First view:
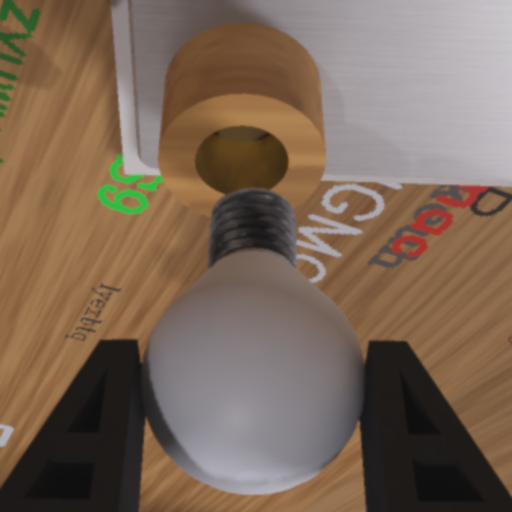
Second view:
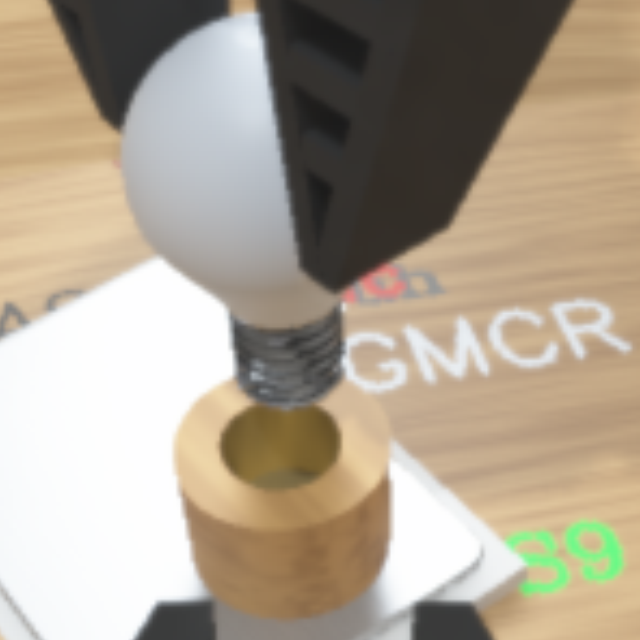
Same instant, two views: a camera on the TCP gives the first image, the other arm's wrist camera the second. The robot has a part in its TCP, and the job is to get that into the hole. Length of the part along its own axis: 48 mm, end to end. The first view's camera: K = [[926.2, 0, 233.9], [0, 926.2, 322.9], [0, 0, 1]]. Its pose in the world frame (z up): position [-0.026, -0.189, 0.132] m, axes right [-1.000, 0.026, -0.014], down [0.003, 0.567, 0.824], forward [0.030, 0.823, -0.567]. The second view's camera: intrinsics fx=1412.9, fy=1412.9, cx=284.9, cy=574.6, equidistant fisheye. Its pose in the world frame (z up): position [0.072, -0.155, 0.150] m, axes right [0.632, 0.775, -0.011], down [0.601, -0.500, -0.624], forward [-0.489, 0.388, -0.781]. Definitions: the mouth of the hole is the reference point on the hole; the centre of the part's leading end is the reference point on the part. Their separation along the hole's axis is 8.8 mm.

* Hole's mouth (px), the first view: [241, 162]
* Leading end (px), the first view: [252, 216]
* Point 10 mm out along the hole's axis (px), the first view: [241, 205]
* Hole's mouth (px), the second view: [280, 442]
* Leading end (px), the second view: [290, 371]
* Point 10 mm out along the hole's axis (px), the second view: [274, 387]
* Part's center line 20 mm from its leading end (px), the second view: [278, 246]
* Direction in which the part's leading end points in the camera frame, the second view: [0.07, 0.59, 0.80]
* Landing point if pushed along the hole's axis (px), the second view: [294, 420]
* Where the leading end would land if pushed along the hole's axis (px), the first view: [252, 179]

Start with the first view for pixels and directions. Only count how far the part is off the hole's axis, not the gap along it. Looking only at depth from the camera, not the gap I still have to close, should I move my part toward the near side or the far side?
Toward the near side.

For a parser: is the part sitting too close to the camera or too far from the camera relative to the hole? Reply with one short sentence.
It is too far from the camera.

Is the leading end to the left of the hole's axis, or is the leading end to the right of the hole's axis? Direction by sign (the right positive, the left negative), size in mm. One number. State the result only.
2
